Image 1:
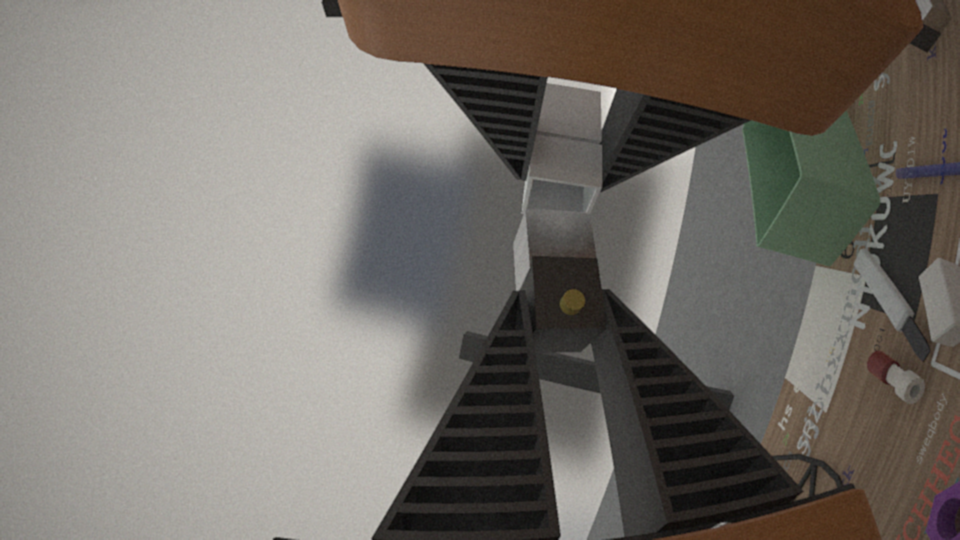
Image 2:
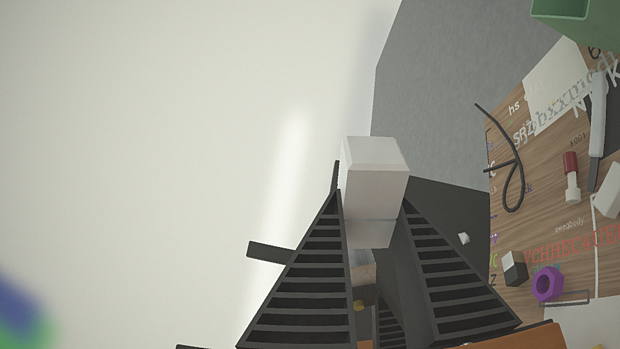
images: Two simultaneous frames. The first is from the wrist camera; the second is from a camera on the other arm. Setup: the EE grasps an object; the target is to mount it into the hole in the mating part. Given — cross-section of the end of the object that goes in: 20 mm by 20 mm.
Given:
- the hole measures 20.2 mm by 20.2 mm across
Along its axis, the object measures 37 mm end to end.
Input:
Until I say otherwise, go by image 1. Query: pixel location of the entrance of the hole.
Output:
(559, 201)

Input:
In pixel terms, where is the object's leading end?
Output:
(549, 226)

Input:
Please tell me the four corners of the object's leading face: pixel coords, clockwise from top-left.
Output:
(526, 208), (587, 212), (570, 242), (514, 240)

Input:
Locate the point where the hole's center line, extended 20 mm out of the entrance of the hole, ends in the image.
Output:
(555, 254)

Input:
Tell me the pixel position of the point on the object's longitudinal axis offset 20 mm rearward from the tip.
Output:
(555, 285)

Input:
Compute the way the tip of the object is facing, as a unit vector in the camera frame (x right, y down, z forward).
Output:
[-0.02, -0.90, 0.44]

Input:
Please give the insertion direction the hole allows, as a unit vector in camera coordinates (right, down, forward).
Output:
[0.14, -0.91, 0.40]

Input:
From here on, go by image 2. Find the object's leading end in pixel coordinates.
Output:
(351, 252)

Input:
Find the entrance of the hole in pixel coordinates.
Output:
(360, 230)

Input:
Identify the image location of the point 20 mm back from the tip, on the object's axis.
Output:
(353, 275)

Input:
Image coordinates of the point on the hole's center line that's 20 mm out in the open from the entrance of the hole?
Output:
(355, 255)

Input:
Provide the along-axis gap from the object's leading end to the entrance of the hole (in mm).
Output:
12.4

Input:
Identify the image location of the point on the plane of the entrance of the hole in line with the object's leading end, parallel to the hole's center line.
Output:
(355, 235)

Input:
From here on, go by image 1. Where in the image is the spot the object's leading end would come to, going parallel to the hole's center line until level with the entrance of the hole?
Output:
(552, 194)

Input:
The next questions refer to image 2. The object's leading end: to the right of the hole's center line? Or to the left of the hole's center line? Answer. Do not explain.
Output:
left

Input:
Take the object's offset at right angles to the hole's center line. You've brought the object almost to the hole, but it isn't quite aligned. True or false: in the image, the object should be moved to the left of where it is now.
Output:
False

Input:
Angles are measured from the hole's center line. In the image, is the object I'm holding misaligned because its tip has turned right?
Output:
No

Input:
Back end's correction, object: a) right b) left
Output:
b

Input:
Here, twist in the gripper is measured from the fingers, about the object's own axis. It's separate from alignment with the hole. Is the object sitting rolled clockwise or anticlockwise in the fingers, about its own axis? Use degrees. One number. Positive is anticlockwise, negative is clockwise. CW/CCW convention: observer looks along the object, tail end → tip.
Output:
-5

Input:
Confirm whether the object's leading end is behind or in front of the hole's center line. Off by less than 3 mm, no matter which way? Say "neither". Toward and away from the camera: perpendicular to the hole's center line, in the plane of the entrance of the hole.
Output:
in front

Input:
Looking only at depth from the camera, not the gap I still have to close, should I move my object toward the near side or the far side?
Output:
Toward the far side.

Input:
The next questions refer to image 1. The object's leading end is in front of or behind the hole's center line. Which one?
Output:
in front

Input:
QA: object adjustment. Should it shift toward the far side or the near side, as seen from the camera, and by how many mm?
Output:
Far side, 3.9 mm
